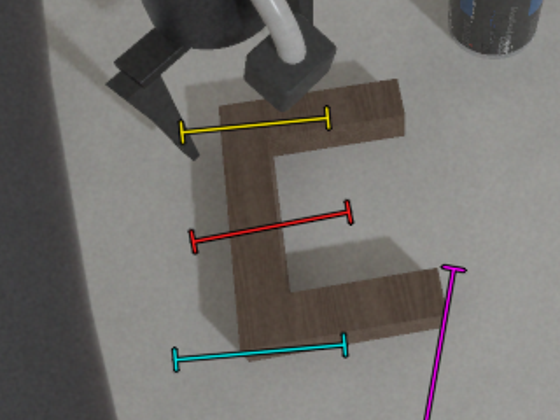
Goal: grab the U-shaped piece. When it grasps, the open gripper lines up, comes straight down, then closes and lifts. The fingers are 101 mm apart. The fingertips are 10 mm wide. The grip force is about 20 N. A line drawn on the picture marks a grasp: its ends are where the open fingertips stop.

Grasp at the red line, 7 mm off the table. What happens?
It's held firmly, and lifts cleanly.
